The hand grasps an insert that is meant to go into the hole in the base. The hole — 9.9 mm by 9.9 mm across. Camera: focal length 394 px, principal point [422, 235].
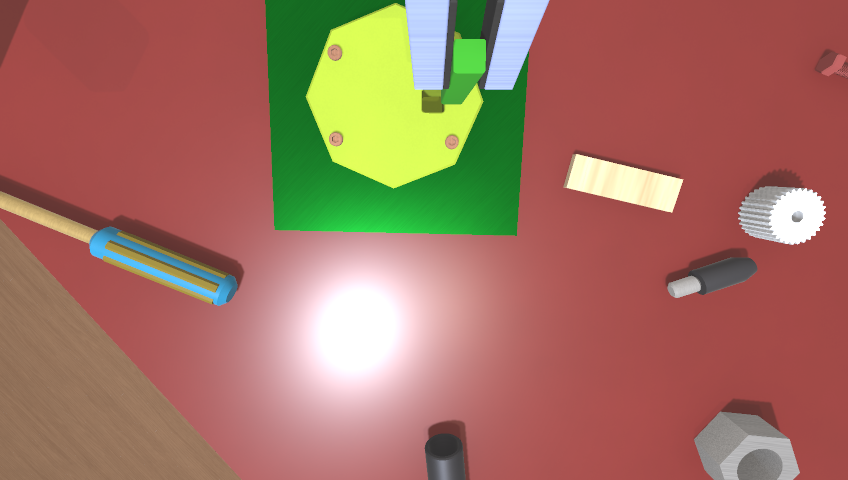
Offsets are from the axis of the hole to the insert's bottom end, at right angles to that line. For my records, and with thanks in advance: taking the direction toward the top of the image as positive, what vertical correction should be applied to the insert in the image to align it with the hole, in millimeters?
-1.4 mm
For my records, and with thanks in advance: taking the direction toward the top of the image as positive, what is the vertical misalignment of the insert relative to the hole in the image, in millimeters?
+1.4 mm
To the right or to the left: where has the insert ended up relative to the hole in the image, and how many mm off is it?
To the right, 7.3 mm
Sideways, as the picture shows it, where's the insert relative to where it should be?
Too far right
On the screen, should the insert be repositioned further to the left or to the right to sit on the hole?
It should be repositioned further to the left.
